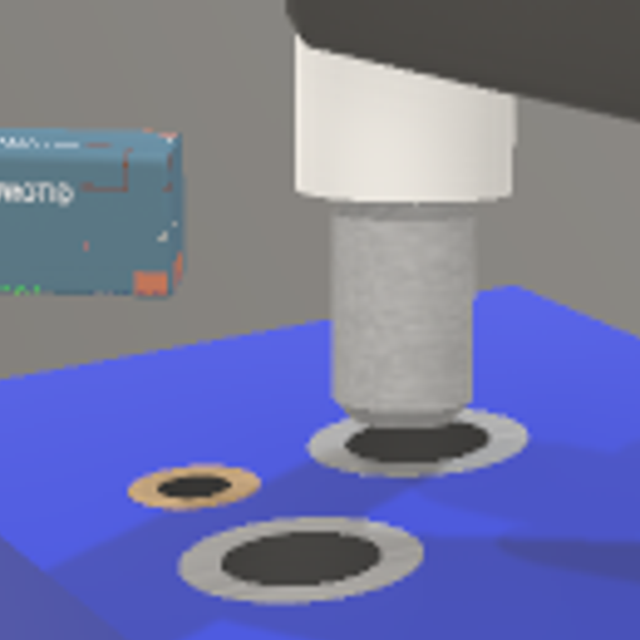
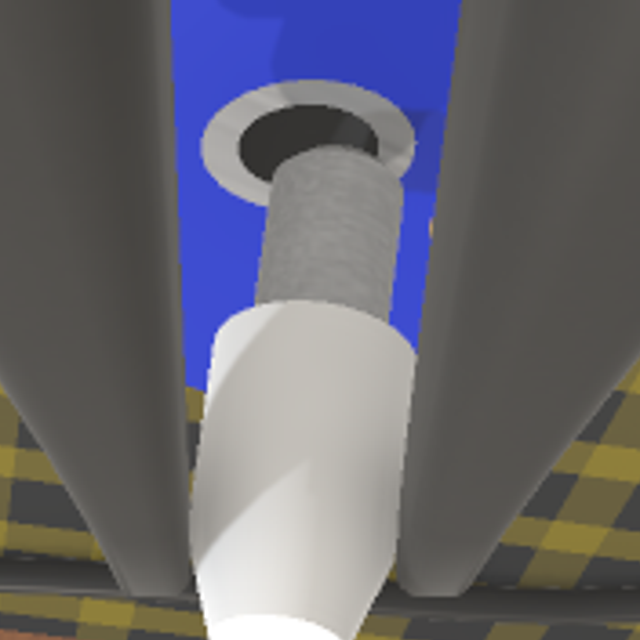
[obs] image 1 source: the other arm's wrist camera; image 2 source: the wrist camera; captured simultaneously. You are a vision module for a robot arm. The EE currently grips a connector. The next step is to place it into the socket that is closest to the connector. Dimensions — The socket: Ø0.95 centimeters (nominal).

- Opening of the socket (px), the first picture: [418, 441]
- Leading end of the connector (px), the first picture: [402, 419]
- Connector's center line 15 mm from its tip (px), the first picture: [404, 173]
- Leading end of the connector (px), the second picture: [339, 173]
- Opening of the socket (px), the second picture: [308, 148]
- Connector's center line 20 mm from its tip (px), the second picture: [304, 439]
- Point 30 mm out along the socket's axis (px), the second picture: [312, 555]
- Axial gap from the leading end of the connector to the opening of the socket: 2.0 mm
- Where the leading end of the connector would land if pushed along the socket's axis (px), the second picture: [339, 147]
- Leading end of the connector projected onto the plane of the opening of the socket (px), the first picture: [403, 450]
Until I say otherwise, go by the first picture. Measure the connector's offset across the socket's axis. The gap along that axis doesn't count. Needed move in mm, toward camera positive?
-1.9 mm
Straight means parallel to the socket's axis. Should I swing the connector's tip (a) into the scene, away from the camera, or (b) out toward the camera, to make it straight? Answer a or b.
a
